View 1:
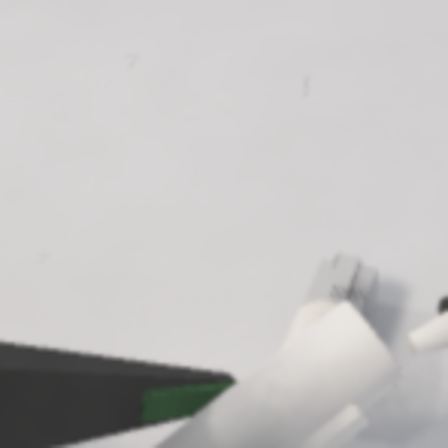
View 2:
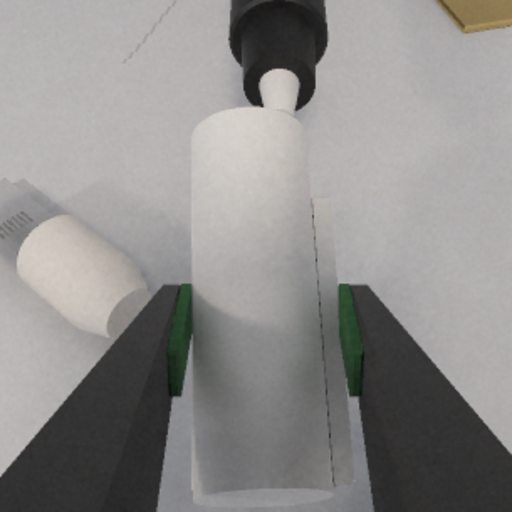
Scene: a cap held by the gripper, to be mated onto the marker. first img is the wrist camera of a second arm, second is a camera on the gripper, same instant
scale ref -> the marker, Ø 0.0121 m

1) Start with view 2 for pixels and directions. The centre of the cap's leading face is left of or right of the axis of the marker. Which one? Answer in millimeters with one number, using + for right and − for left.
-4.4
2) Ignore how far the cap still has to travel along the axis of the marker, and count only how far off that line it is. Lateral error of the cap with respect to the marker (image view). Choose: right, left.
Left
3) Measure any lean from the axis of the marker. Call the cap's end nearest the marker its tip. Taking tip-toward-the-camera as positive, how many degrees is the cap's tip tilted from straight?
20 degrees
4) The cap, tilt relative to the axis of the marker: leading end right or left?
left
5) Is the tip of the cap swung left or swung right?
It's swung left.
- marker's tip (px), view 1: (411,346)
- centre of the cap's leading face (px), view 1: (375,339)
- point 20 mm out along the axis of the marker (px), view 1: (302,391)
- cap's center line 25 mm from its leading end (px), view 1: (255,431)
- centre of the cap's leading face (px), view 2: (248,137)
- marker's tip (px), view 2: (280,118)
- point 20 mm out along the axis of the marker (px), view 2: (282,216)
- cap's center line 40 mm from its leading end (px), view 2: (260,428)
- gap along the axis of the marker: 4.3 mm
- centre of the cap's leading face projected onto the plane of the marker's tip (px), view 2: (249,118)
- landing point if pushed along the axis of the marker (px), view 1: (398,329)
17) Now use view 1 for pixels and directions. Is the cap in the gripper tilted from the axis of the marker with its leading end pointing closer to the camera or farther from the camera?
closer
